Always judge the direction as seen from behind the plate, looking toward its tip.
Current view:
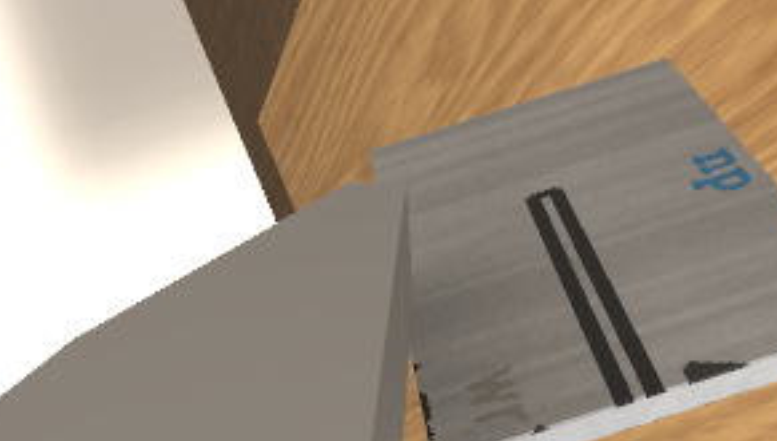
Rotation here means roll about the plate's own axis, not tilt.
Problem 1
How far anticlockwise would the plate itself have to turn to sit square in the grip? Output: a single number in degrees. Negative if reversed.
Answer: -13
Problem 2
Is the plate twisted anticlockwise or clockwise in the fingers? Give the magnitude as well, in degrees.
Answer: 13° anticlockwise
